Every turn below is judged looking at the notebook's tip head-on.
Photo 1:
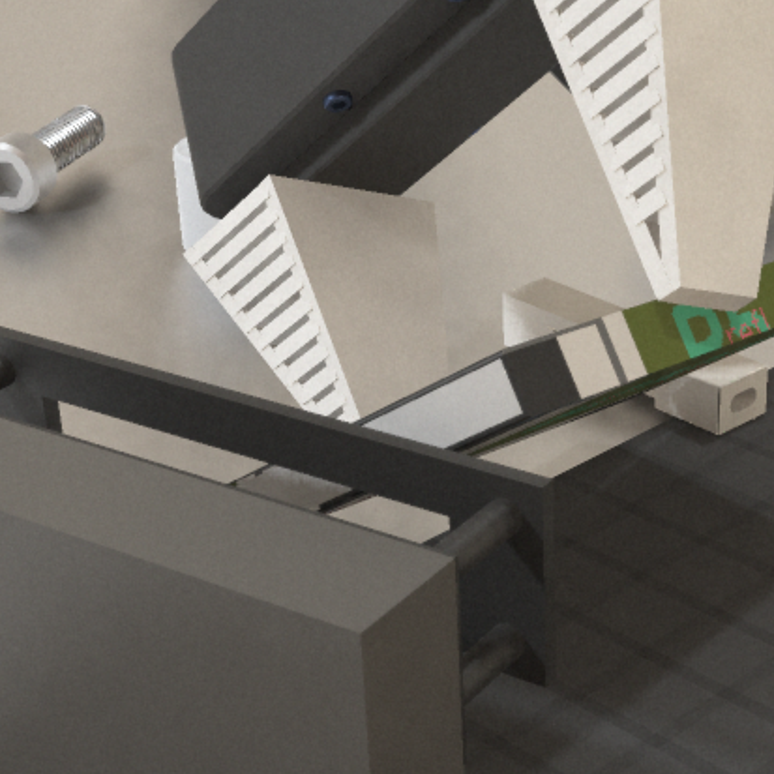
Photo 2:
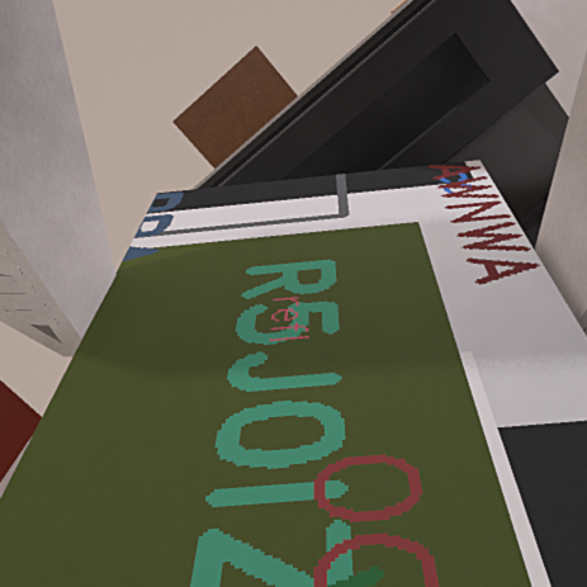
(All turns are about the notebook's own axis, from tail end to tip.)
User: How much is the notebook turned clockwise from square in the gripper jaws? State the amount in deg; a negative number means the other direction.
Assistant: 7
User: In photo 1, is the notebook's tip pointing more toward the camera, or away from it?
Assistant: toward
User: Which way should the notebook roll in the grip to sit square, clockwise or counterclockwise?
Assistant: counterclockwise
